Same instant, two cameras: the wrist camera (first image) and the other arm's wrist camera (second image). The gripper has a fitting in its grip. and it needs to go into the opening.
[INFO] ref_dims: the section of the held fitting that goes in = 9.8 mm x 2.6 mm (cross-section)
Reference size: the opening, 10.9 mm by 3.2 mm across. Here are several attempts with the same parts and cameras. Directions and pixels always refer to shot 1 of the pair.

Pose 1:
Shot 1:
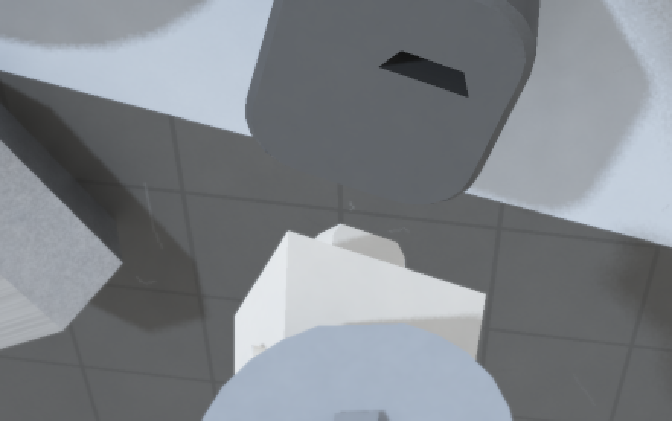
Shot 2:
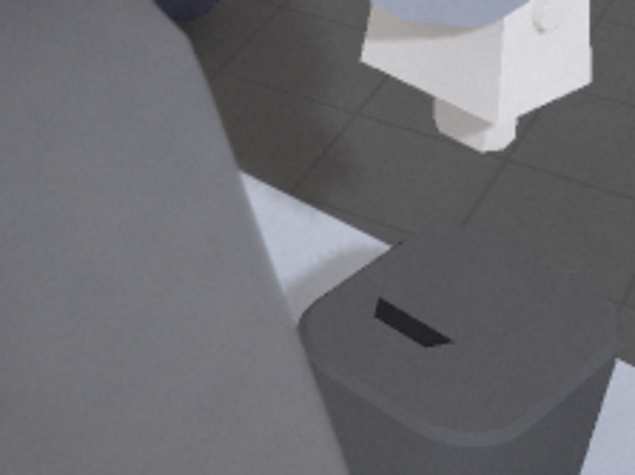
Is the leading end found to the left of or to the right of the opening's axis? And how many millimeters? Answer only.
left, 2.7 mm
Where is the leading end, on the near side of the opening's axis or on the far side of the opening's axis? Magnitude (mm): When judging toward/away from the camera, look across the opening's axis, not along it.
near side, 0.5 mm
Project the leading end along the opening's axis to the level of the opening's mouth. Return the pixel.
(405, 63)
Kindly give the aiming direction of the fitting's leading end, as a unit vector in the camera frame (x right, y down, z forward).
[-0.02, -0.70, 0.72]

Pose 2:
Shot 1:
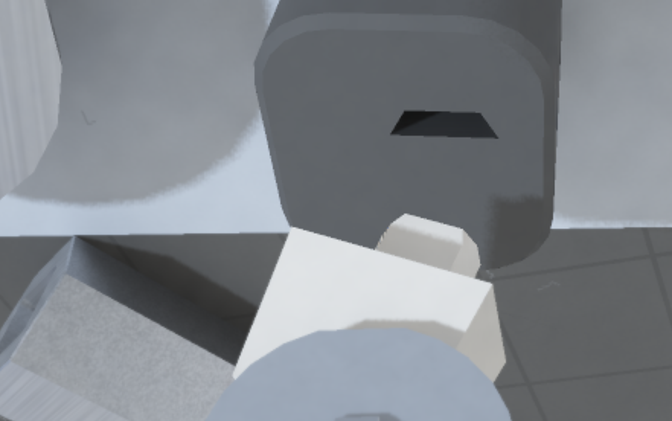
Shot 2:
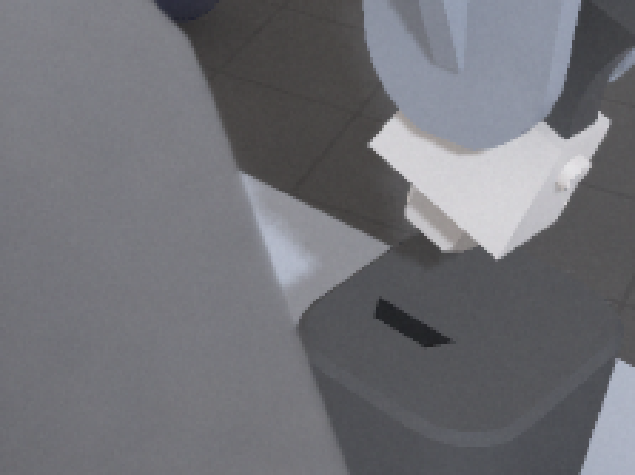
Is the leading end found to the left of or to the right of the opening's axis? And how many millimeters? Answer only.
right, 0.9 mm
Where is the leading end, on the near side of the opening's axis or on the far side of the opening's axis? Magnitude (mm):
far side, 1.6 mm
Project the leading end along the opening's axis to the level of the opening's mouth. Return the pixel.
(450, 137)
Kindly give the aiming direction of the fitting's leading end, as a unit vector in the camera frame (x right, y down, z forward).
[0.37, -0.74, 0.57]

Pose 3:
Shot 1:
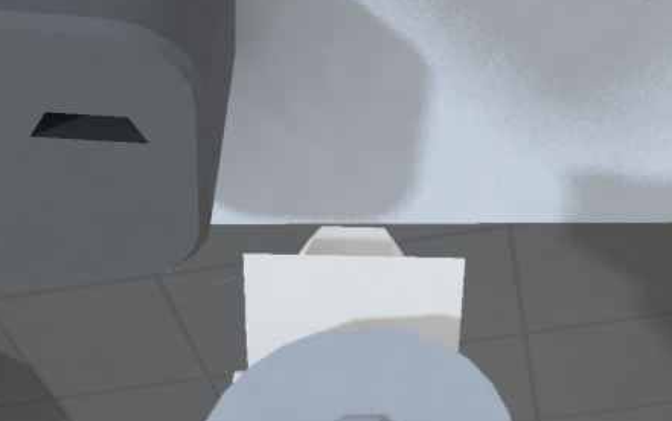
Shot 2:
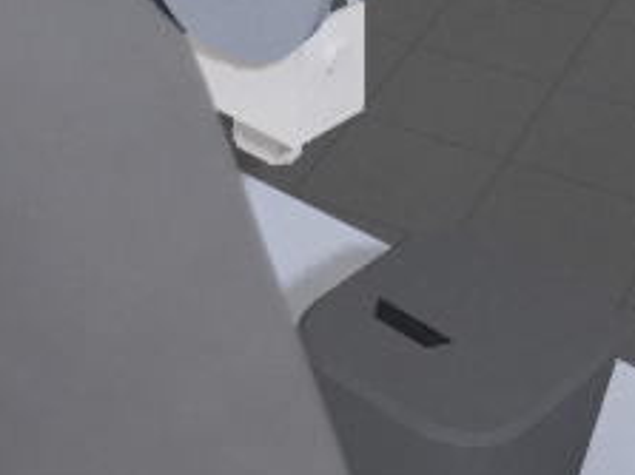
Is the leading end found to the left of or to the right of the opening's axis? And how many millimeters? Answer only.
right, 24.9 mm
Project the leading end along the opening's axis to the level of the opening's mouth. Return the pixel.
(353, 155)
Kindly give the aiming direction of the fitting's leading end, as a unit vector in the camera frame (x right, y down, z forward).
[-0.08, -0.72, 0.69]

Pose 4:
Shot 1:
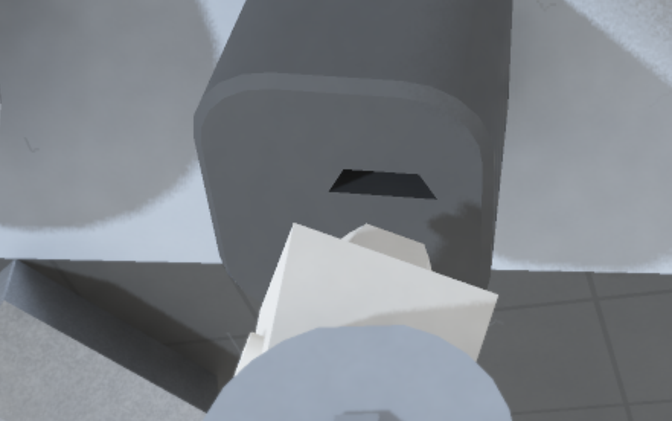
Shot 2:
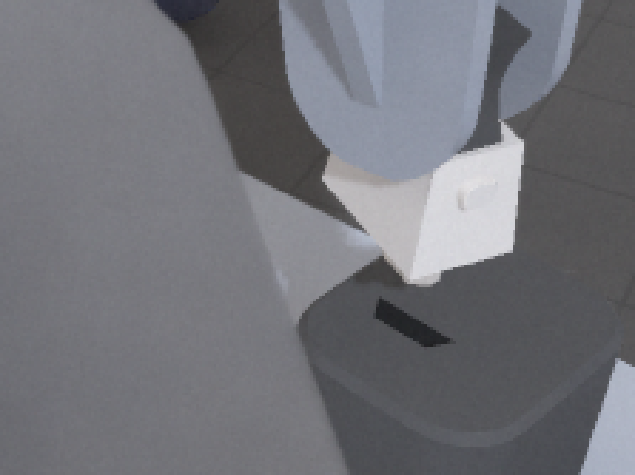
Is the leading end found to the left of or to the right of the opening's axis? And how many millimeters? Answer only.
right, 2.0 mm
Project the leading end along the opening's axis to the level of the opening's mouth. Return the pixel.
(403, 185)
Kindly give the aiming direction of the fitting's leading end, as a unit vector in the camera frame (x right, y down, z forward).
[0.13, -0.66, 0.74]

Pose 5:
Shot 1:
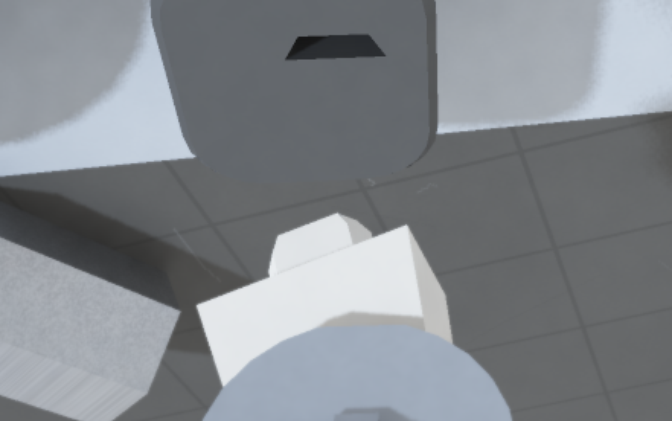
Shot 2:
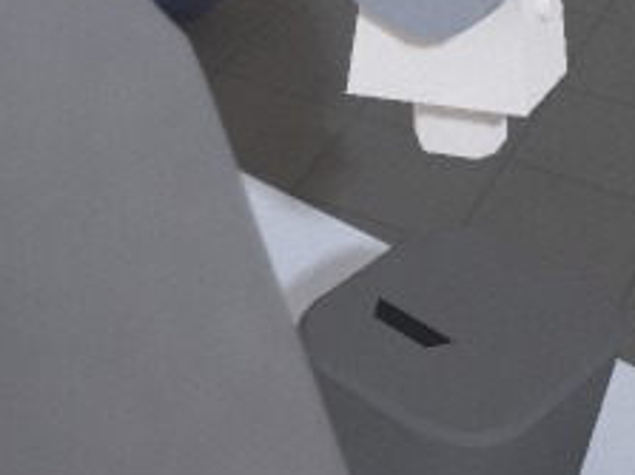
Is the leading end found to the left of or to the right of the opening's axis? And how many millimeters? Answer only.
left, 1.5 mm
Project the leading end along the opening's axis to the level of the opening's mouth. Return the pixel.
(319, 47)
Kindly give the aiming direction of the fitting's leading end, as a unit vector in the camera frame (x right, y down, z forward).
[-0.29, -0.75, 0.60]
